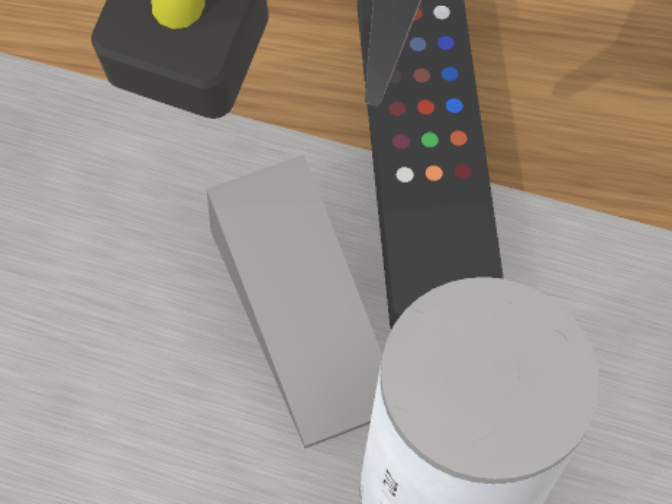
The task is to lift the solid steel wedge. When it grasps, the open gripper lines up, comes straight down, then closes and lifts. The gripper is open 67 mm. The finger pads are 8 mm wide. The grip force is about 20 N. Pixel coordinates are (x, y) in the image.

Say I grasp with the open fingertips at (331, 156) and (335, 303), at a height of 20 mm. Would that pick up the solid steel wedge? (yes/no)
no
